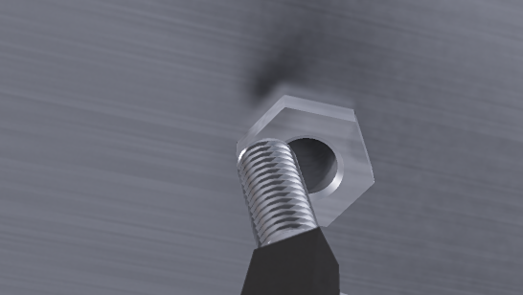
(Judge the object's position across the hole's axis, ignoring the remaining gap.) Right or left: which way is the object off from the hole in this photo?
It's off to the left.

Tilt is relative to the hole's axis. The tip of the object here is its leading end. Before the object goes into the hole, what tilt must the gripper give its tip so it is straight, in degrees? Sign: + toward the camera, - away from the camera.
-7°

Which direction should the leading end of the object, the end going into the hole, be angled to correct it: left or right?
right

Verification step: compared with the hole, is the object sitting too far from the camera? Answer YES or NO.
NO

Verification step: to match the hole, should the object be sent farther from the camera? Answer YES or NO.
YES

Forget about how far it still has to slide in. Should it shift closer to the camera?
No
